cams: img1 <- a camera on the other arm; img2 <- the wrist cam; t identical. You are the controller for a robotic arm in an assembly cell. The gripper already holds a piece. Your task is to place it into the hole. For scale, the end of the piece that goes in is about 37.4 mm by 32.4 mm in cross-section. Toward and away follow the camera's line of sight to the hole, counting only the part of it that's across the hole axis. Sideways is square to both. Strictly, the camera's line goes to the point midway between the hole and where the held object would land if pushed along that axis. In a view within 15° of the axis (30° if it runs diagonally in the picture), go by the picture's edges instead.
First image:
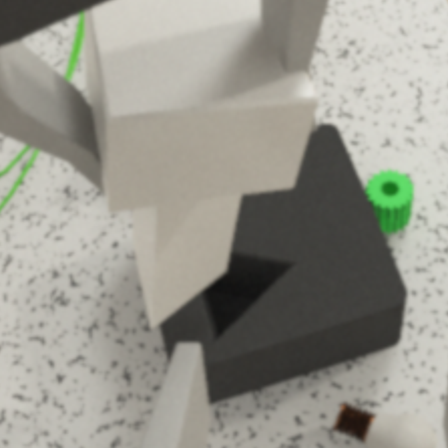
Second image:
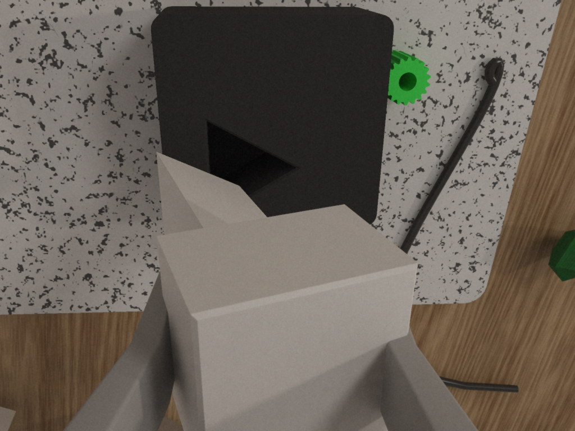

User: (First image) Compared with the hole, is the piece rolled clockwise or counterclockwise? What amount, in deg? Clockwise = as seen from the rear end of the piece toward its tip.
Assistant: 0 degrees

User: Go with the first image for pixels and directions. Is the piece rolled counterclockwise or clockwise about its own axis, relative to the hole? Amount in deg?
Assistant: 0 degrees

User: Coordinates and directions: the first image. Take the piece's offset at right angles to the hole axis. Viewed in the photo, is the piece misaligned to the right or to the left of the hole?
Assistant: Left

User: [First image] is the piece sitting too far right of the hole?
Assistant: no

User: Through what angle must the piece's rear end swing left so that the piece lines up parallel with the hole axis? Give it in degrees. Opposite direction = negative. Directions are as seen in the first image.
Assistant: 15

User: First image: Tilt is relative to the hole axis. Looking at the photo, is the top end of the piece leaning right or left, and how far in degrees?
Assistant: Right, 15°
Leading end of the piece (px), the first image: (169, 279)
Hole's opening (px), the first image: (231, 282)
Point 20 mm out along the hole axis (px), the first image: (223, 257)
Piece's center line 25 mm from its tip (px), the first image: (173, 241)
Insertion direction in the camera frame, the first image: [0.01, 0.46, 0.89]
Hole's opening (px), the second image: (238, 170)
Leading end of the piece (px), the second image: (187, 193)
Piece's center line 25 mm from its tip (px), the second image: (204, 218)
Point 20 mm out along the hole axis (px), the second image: (241, 187)
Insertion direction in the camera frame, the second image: [-0.14, -0.42, 0.90]
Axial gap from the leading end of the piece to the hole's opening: 18.9 mm
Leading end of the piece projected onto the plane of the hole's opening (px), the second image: (189, 176)
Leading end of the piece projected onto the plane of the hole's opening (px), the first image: (180, 302)

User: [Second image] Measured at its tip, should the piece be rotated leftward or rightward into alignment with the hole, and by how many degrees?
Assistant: Rightward, 15°

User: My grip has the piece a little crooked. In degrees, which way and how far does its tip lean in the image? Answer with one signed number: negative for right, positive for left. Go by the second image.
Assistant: 15°
